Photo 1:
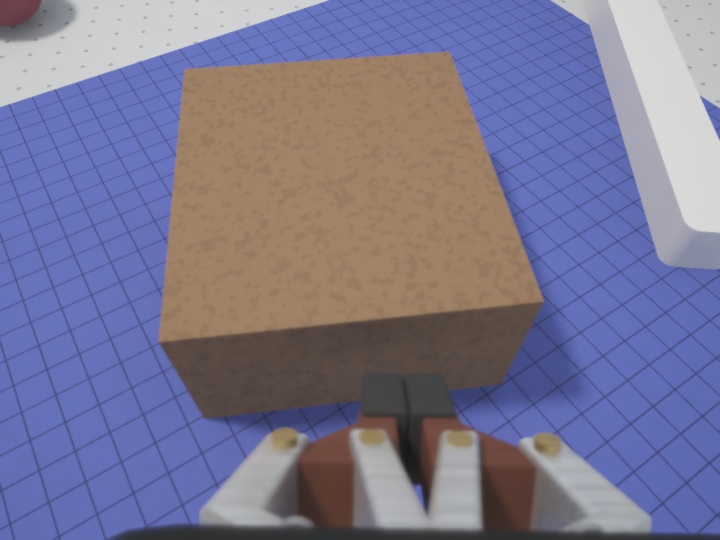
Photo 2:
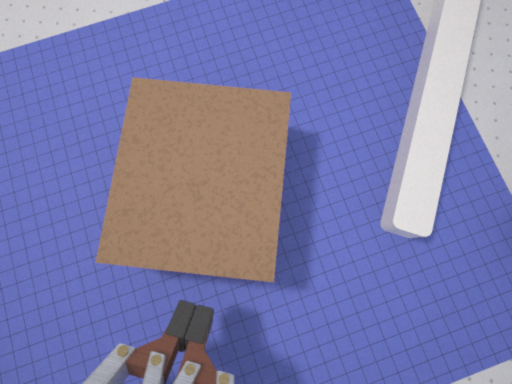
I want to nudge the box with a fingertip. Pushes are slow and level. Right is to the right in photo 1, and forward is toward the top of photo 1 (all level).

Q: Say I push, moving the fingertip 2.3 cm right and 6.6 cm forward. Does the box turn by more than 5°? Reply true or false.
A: true
